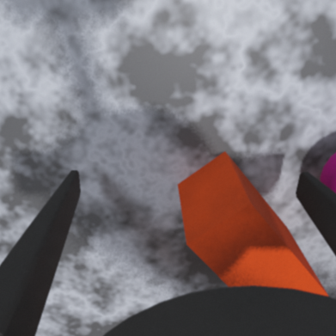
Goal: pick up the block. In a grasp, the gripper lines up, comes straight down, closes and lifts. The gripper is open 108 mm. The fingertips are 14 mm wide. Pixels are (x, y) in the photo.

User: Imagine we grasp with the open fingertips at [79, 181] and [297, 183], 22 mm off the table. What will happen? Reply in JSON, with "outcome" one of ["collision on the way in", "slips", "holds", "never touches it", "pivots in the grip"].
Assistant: {"outcome": "slips"}
